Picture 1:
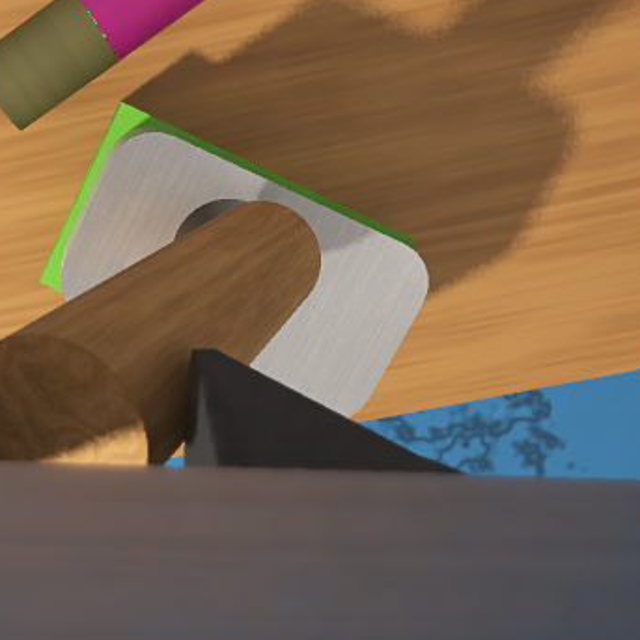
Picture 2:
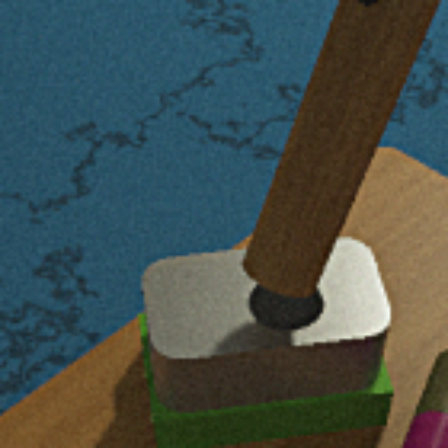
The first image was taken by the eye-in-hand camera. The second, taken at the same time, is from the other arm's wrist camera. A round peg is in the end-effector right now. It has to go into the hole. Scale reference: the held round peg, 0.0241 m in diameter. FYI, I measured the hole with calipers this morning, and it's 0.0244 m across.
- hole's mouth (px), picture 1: (226, 253)
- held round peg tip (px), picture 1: (260, 259)
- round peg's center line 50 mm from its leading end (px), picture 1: (182, 324)
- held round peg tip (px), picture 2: (279, 274)
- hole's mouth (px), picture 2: (286, 303)
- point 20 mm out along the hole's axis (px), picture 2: (289, 255)
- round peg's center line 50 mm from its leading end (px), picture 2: (343, 116)
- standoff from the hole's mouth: 16.0 mm
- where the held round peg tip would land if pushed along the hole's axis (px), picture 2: (277, 311)
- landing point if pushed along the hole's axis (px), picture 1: (247, 246)

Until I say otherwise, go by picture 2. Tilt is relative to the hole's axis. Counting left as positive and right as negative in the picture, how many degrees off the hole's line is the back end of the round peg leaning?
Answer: -17°

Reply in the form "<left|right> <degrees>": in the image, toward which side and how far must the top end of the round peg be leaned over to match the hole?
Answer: left 17

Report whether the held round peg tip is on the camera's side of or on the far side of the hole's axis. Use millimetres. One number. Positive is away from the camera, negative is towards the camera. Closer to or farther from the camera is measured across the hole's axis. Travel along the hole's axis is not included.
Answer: -4.0

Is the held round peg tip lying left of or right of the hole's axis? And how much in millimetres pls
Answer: left, 2.6 mm

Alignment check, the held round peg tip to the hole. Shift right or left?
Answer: right

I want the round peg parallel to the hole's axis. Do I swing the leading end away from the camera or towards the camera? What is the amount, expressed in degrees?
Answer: away, 17°

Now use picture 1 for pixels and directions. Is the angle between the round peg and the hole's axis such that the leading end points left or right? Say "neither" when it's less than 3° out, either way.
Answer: right
